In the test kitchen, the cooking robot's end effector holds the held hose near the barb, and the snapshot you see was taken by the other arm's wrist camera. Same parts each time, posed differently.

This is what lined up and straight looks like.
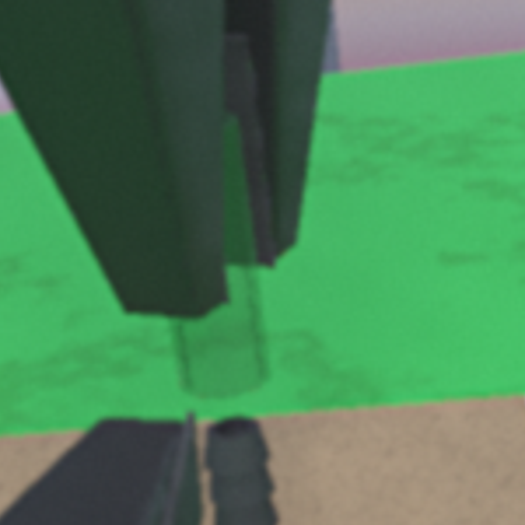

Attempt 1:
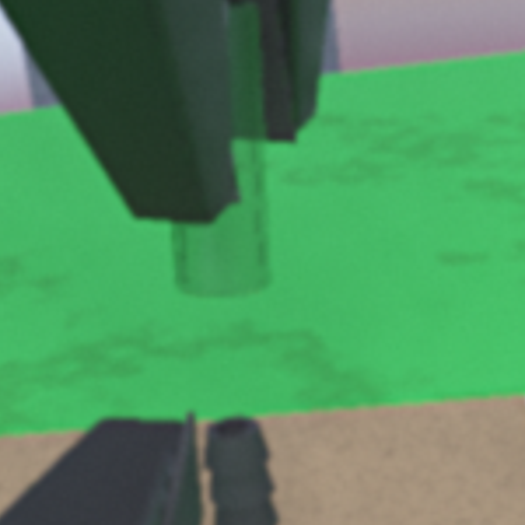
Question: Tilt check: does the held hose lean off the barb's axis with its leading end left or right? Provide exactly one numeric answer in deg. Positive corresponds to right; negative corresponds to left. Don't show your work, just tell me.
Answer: -4
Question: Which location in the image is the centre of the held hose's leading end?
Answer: [223, 284]
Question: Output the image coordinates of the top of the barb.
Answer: [232, 427]
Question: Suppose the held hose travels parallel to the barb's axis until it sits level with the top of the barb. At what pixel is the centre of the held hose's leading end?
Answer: [244, 429]

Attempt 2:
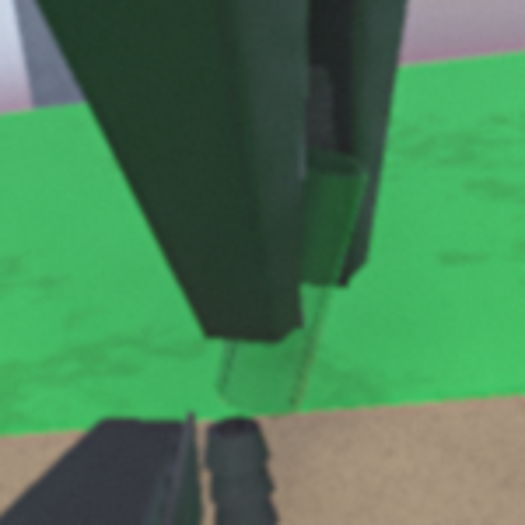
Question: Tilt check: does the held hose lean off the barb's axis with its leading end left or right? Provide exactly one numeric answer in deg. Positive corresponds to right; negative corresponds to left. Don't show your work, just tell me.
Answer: -21
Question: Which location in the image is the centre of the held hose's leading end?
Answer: [257, 396]
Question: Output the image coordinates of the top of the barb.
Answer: [232, 427]
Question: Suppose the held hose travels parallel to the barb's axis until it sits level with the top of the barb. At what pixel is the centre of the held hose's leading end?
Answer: [259, 410]

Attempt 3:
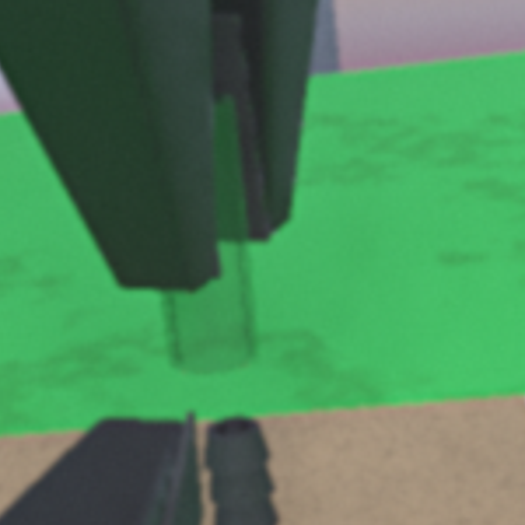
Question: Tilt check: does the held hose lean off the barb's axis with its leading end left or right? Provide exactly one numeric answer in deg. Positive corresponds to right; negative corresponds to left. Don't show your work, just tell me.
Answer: -2
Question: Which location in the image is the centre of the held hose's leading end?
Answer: [214, 358]
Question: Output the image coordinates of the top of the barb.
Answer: [232, 427]
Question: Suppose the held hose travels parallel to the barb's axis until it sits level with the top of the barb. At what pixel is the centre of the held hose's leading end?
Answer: [222, 415]

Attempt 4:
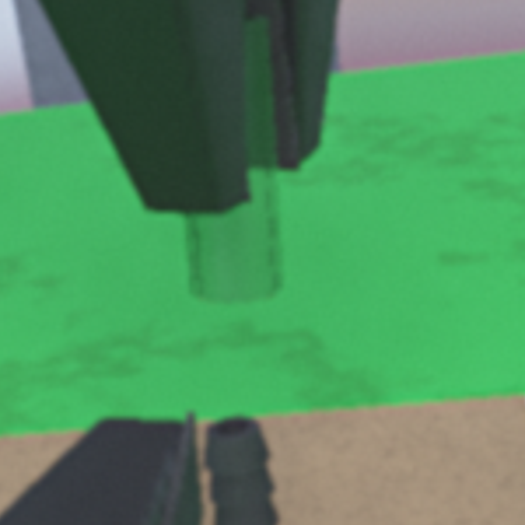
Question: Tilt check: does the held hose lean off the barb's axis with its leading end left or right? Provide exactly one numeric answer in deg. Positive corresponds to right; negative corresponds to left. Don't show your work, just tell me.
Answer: -4
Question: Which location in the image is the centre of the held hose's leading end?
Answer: [237, 290]
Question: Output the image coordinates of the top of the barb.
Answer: [232, 427]
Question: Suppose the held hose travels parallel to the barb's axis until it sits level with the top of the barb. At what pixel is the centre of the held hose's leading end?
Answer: [254, 416]

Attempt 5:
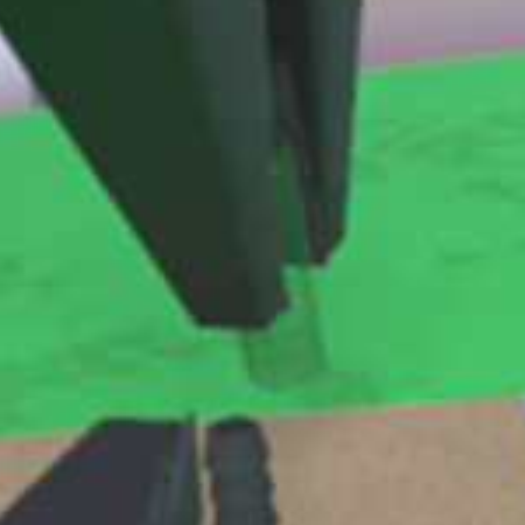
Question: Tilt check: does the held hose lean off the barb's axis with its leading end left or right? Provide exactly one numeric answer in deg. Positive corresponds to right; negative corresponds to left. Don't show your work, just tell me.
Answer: +3
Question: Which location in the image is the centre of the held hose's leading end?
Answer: [287, 369]
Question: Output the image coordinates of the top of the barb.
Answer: [232, 427]
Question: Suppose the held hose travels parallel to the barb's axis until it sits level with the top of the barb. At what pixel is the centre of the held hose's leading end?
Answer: [287, 375]

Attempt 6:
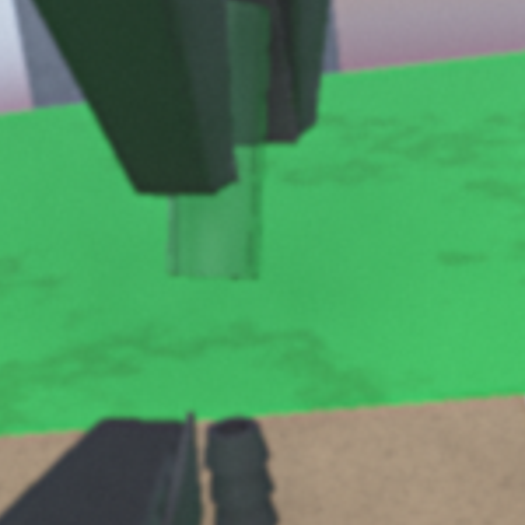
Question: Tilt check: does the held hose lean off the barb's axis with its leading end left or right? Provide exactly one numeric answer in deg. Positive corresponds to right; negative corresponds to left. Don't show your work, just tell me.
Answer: -10
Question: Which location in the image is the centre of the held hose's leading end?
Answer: [213, 277]
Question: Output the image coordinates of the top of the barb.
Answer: [232, 427]
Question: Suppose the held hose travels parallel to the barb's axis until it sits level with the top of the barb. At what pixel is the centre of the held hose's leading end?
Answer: [233, 416]

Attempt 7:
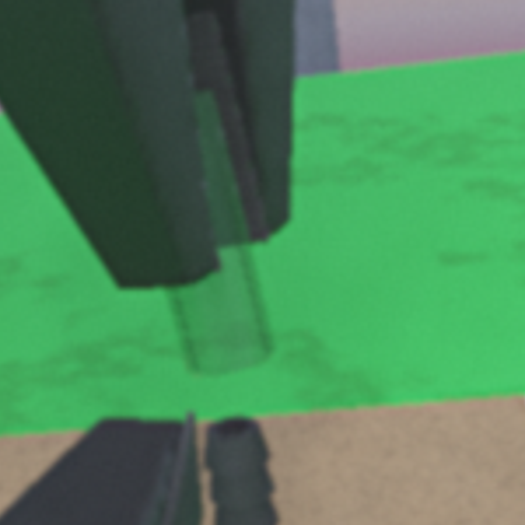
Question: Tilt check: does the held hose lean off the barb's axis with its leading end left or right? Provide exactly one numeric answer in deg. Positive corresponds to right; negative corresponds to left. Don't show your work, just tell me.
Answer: +6
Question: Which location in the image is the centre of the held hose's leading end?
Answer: [232, 360]
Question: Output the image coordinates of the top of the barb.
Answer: [232, 427]
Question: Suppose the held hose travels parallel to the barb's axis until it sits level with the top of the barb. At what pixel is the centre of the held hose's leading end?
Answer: [241, 424]
